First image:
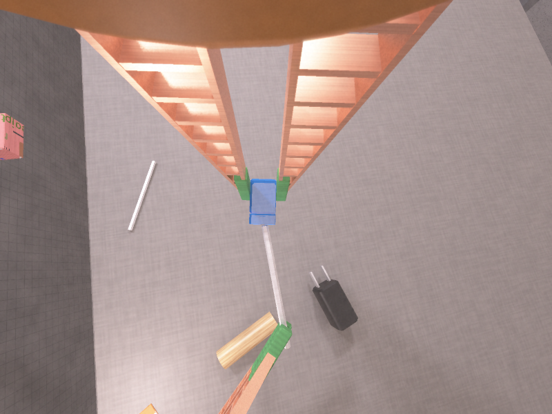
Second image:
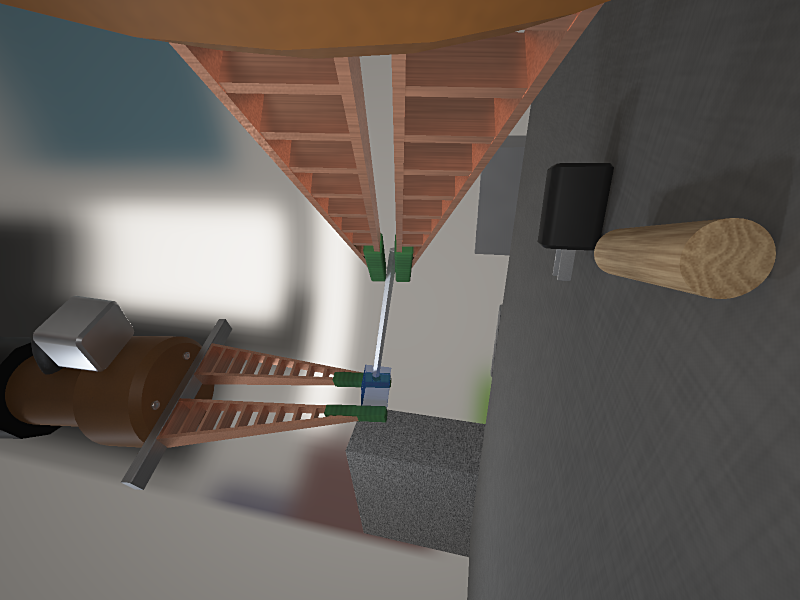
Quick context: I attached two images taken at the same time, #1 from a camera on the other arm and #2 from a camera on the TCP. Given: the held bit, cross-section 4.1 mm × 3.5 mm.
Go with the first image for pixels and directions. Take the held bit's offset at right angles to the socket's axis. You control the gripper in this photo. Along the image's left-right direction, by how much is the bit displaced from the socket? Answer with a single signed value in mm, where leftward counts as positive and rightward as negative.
-1 mm

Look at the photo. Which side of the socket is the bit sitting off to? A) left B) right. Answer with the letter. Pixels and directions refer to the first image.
B

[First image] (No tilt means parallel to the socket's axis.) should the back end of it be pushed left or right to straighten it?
left

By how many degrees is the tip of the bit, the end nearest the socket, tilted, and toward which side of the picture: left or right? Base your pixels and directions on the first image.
12.0° to the left

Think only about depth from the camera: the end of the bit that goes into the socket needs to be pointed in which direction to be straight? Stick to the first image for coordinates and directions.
Away from the camera

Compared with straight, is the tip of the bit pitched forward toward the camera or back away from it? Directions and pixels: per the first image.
The tip is pitched forward toward the camera.
